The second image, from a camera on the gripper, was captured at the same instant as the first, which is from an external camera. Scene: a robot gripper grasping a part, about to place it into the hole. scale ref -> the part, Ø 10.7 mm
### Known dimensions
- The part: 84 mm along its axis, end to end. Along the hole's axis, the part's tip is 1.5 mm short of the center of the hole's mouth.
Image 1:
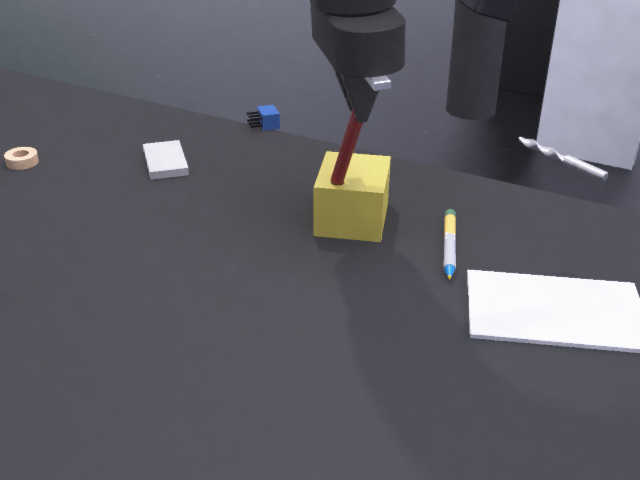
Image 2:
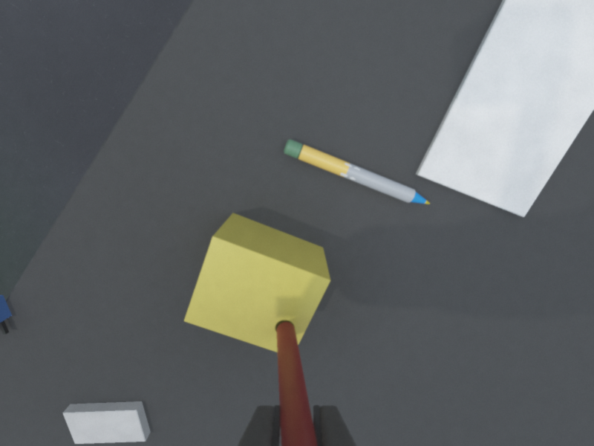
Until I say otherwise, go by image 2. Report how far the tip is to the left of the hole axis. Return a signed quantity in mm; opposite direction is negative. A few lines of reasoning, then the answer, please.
Tip at (285, 331), hole at (284, 328)
Gap along the axis ≈ 1.5 mm
Pushed straight in, it lands at (285, 329)
Its miss has a component of 1.2 px to the right
Scale that way ≈ 1.75 px/mm
Offset = 1.2 / 1.75 = 0.7 mm
Final answer: -0.7
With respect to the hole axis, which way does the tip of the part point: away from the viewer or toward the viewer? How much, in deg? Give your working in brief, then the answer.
If it were straight, the part would be seen about 39° from end-on
It's seen about 26° from end-on
Its rear end leans 39 - 26 = 13° toward the viewer, so its tip points away from the viewer
Final answer: Away, 13°
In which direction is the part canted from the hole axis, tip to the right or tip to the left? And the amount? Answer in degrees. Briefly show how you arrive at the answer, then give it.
Tip at (285, 331)
50 mm back along its center line: (292, 392)
If it were straight, that would be at (280, 419)
The difference has a component of 10.7 px to the right
At about 2.59 px/mm, that's 10.7 / 2.59 = 4.1 mm
Its rear end leans asin(4.1 / 50) = 5° that way, so its tip points to the left
Final answer: Left, 5°
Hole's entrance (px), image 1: (337, 182)
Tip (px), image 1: (336, 181)
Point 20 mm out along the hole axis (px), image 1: (338, 159)
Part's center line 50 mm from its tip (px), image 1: (354, 126)
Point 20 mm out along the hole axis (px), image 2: (283, 355)
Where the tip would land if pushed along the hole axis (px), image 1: (336, 182)
